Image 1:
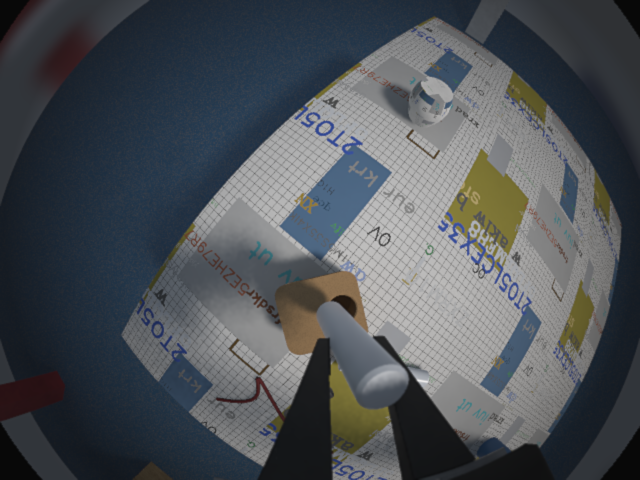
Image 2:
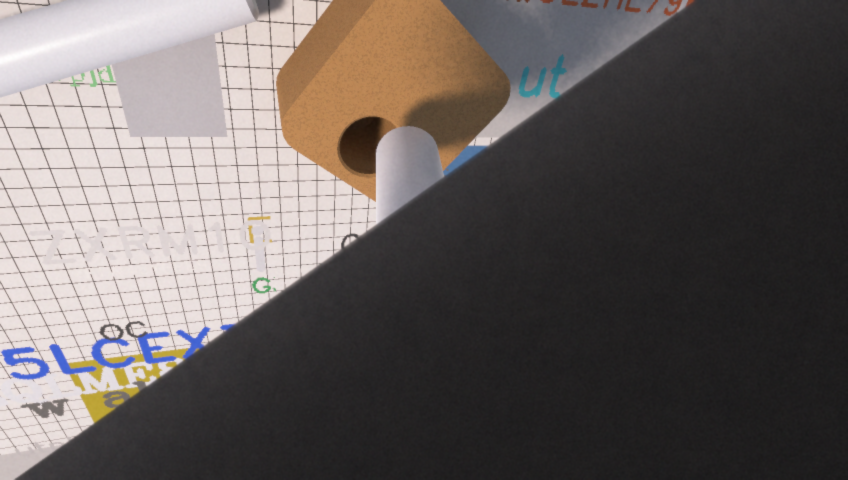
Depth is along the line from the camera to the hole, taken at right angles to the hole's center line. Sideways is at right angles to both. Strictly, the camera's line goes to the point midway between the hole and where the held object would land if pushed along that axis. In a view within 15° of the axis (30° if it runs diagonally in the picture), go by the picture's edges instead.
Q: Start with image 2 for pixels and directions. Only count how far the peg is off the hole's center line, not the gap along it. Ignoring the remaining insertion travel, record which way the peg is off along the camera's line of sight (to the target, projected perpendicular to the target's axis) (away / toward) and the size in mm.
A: Toward, 3.4 mm

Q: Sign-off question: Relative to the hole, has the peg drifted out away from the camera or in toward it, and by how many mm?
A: In toward the camera, 3.4 mm

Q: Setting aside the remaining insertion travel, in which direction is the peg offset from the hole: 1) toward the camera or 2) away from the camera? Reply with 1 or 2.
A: 1

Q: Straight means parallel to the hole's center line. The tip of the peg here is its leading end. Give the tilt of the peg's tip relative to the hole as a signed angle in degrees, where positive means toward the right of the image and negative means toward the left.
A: +11°

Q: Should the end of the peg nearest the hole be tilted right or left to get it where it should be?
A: left

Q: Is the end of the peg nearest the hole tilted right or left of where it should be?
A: right

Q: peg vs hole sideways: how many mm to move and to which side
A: 12.4 mm, left

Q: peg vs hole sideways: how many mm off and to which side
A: 12.4 mm, right

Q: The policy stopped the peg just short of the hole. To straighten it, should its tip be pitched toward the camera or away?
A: Its tip should be pitched toward the camera.
